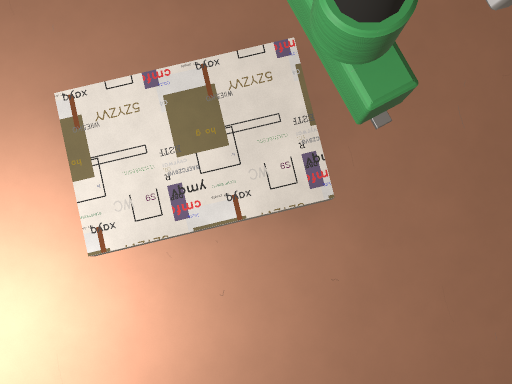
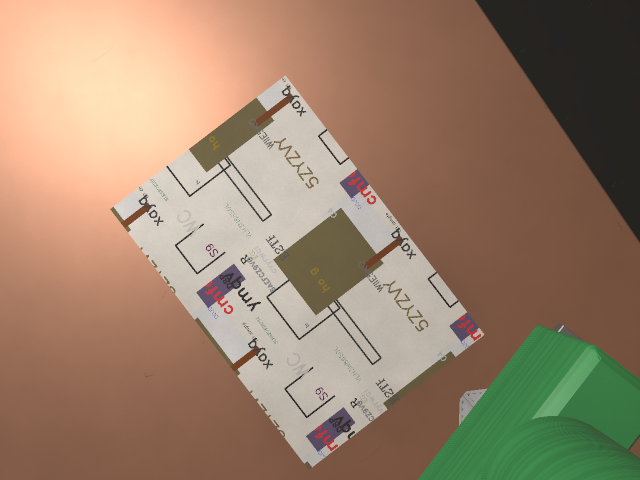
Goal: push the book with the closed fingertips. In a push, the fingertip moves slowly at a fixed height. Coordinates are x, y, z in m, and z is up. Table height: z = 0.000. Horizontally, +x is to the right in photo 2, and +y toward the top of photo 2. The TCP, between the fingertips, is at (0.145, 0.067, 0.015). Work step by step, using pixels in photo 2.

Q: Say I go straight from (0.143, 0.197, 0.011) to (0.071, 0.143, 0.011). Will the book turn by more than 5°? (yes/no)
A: Center of mass: (298, 270)
Path: (460, 192) to (348, 277)
Looking along the push, its line passes 0.023 m left of the center of mass.
Pushing on the left turns it clockwise.
Answer: yes
